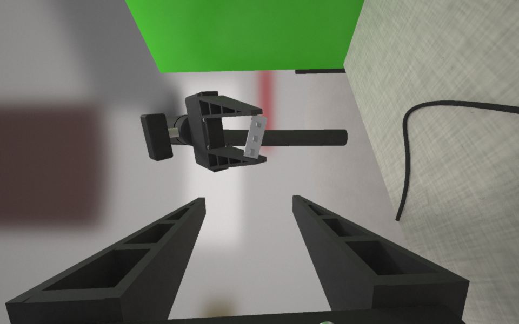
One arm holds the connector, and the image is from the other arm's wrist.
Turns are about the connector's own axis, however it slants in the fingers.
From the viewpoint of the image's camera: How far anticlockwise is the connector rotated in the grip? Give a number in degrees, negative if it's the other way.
-18.8

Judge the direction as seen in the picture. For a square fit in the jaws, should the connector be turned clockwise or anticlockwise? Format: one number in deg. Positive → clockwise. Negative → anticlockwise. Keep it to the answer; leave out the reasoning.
-18.8
